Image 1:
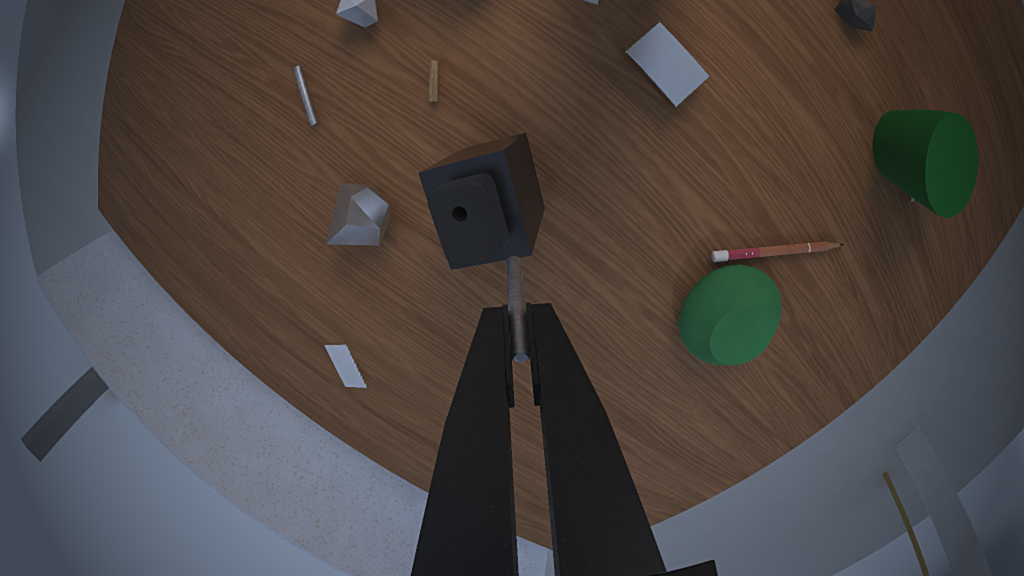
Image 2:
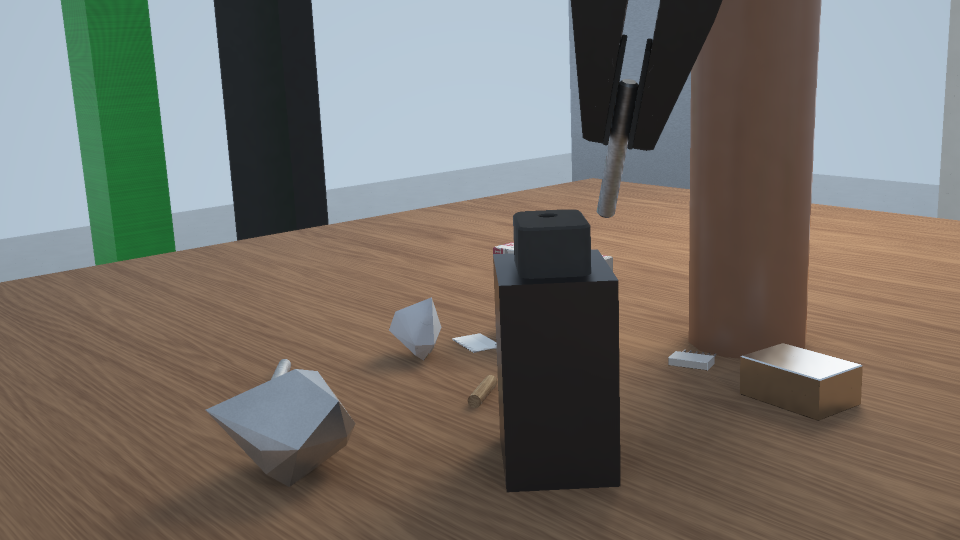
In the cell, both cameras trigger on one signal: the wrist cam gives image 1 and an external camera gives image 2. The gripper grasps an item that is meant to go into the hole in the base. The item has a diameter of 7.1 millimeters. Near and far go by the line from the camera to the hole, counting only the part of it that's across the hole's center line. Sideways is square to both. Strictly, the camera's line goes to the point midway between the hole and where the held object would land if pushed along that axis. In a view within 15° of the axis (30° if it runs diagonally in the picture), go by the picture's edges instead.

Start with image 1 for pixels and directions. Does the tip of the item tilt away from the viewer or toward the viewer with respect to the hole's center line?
toward
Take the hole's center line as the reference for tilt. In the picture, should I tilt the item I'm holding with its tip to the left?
No
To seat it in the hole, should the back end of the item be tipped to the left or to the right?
left
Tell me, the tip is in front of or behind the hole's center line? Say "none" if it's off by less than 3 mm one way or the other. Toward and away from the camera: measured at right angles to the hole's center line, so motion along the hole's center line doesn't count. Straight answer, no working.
behind
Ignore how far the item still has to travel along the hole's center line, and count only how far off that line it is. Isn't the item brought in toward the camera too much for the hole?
No
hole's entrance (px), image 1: x=459, y=214
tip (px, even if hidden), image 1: x=513, y=260
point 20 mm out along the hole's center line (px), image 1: x=445, y=229
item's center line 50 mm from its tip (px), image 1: x=520, y=347
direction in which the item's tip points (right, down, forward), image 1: [-0.05, -0.69, 0.72]
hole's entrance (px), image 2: x=547, y=215
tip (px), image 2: x=605, y=214
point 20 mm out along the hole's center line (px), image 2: x=546, y=167
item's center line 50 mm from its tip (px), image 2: x=627, y=93
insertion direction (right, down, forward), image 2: [0.04, 0.97, 0.23]
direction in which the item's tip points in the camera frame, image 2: [-0.10, 0.86, 0.51]
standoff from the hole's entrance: 3.9 mm
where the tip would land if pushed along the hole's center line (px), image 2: x=605, y=224
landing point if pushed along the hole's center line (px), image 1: x=514, y=257
